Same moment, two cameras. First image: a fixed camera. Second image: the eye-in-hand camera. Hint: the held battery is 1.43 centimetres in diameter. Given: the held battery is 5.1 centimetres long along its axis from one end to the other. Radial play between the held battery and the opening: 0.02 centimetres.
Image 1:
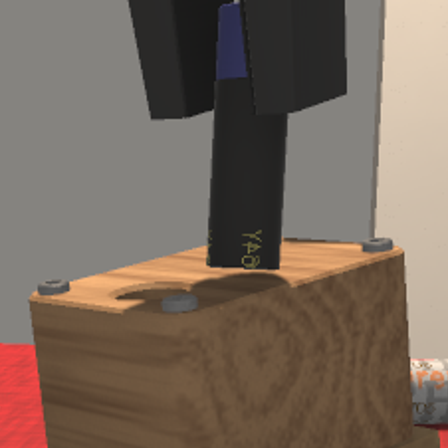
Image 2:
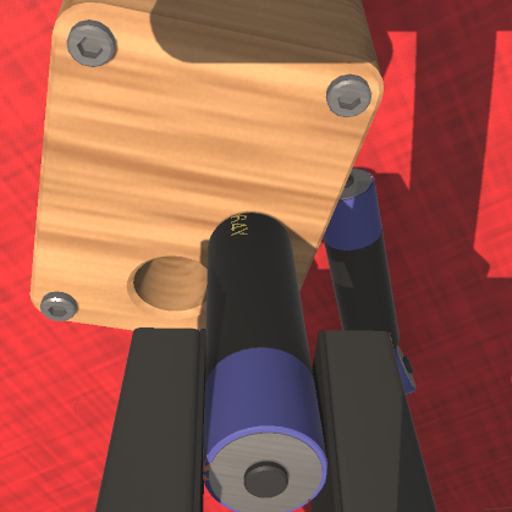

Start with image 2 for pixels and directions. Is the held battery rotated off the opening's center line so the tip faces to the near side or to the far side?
Far side
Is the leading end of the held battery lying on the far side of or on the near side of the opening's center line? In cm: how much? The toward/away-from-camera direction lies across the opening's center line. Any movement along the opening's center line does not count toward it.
Near side, 1.27 cm
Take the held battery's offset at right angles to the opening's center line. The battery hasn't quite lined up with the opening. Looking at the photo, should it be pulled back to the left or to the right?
It should be pulled back to the left.
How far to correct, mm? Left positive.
13.2 mm
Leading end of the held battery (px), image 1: [242, 269]
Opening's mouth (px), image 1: [150, 290]
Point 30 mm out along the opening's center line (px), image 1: [135, 136]
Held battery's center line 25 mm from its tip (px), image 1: [249, 139]
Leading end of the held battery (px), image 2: [249, 248]
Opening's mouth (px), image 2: [173, 289]
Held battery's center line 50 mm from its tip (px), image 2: [265, 475]
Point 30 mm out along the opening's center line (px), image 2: [162, 433]
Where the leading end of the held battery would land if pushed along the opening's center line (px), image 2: [249, 240]
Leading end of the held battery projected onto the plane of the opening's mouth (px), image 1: [243, 279]
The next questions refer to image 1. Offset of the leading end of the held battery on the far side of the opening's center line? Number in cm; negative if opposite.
0.24
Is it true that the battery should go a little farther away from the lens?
No
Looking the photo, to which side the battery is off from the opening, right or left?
Right
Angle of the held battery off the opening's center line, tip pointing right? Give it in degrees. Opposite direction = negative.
-8.2
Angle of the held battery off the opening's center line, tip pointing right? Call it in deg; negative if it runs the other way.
-8.2
